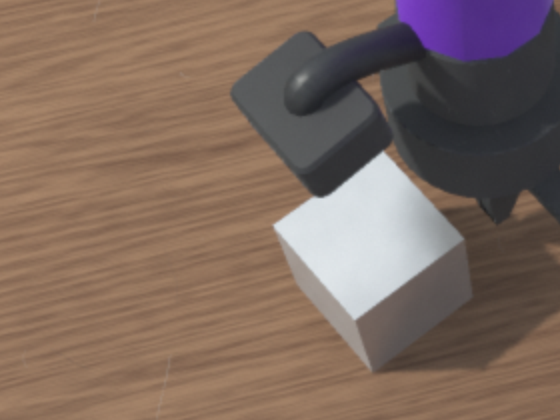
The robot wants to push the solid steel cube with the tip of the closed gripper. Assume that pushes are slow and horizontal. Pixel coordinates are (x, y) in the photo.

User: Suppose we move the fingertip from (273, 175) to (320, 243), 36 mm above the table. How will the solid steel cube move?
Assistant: It slides, and turns counterclockwise by about 10° (seen from above).
